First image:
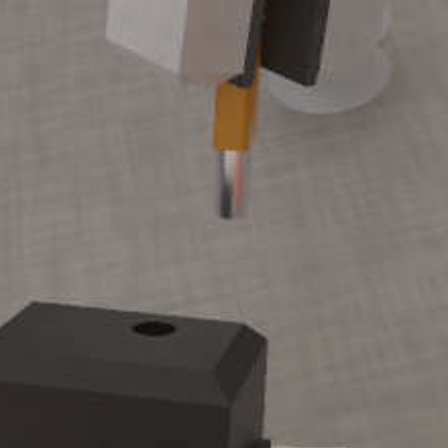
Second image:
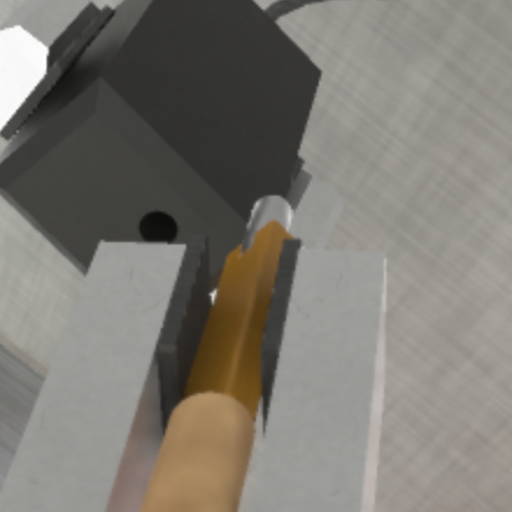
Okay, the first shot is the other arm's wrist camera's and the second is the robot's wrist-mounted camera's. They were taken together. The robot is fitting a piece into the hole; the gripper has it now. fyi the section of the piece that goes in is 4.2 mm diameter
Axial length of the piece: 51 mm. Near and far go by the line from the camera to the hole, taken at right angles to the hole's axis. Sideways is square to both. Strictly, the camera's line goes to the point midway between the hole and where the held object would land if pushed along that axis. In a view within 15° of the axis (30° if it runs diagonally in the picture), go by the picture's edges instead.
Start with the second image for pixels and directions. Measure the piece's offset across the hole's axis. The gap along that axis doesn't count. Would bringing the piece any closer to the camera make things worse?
Yes
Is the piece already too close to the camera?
Yes
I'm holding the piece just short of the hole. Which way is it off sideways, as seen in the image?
Right.
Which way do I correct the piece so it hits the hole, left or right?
left
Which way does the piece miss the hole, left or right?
right
